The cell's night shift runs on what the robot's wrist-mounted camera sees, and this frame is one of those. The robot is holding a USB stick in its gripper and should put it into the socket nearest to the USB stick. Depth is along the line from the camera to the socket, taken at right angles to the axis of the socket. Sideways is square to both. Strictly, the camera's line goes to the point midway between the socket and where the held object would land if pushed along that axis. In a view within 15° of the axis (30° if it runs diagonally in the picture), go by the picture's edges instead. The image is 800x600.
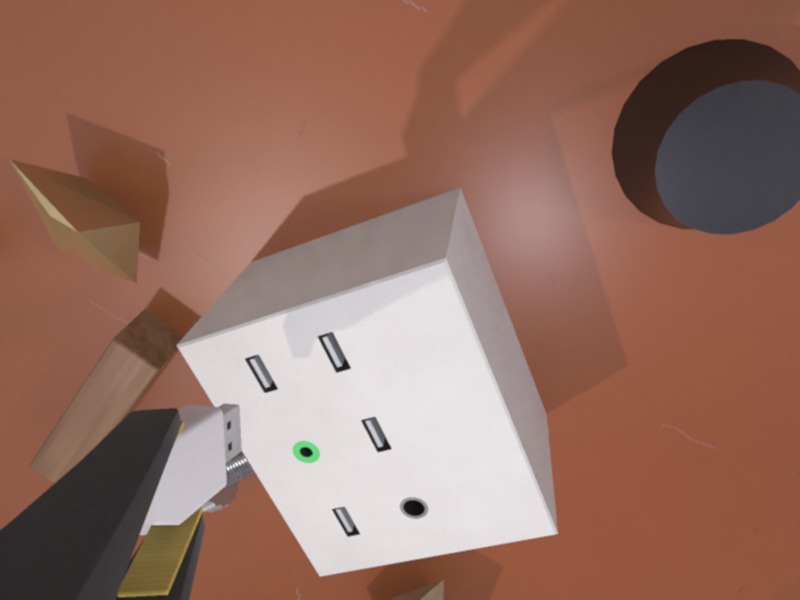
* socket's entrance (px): [261, 374]
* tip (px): [232, 427]
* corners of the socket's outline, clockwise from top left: [244, 358], [258, 354], [278, 389], [264, 393]
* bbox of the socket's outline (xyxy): [244, 354, 278, 393]
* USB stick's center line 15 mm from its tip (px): [199, 450]
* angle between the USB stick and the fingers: 19°
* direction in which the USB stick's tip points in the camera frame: [0.25, -0.15, 0.96]
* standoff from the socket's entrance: 24.2 mm
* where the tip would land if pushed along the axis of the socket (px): [265, 373]
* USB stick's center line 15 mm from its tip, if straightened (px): [207, 468]
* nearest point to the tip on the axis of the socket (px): [228, 428]
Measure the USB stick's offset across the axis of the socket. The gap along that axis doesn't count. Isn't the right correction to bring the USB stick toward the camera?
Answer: No
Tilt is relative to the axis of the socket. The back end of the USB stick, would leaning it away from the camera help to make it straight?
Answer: Yes
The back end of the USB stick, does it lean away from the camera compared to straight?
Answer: No
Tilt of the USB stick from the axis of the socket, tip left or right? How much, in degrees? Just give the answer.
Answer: 14° right
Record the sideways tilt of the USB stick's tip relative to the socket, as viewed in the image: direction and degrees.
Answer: Right, 14°
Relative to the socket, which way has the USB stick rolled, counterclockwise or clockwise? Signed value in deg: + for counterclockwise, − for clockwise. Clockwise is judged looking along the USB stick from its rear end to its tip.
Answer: -19
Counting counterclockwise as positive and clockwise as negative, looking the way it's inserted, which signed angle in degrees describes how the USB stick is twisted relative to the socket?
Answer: -19°
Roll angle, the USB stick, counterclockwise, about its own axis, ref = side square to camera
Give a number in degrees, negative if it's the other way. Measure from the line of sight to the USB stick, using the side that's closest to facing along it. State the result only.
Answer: -35
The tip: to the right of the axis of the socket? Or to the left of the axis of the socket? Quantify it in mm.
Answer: 0.8 mm right
